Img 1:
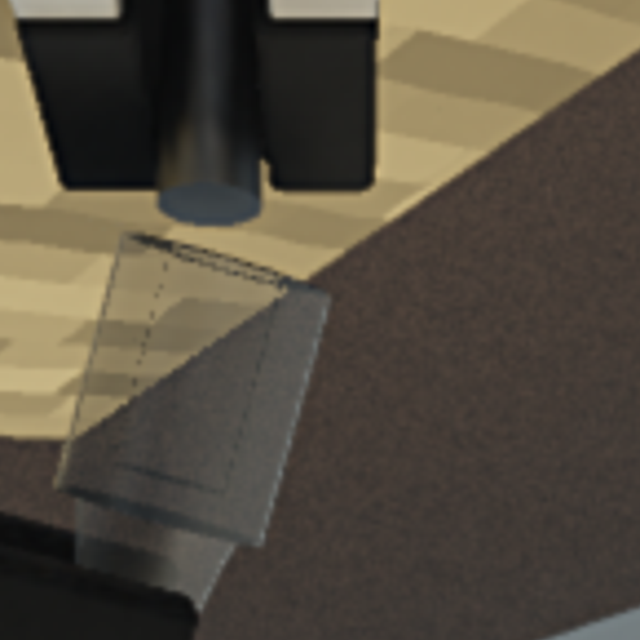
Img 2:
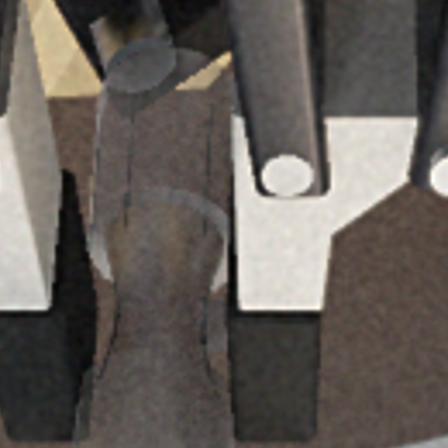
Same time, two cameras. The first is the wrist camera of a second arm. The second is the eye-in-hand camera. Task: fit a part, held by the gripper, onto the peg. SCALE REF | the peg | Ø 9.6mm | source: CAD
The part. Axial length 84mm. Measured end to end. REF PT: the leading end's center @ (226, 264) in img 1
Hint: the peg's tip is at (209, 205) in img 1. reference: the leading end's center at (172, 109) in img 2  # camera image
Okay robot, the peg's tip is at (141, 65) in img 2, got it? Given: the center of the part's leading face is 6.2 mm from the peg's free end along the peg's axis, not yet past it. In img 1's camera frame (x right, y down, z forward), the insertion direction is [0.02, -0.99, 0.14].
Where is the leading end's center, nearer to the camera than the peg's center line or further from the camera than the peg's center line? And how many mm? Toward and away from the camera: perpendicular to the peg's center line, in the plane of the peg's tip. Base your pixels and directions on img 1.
nearer, 2.1 mm

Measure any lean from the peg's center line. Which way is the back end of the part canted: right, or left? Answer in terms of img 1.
It's canted left.

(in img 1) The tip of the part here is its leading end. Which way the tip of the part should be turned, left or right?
It should be turned to the left.

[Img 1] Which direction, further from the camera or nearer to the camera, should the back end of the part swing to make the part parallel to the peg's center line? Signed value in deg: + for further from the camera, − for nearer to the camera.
-17

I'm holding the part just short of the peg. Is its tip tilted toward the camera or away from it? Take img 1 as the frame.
Toward the camera.

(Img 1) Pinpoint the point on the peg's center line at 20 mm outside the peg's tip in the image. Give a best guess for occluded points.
(202, 422)

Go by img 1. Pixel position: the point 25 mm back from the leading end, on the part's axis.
(152, 538)

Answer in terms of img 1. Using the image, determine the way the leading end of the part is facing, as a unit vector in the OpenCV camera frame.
[0.27, -0.95, -0.14]

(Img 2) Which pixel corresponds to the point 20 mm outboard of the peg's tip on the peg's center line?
(185, 199)

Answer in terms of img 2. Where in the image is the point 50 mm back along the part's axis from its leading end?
(154, 429)

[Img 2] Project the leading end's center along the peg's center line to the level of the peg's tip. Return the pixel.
(158, 68)

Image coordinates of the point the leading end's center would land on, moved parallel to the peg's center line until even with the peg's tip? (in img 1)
(228, 196)
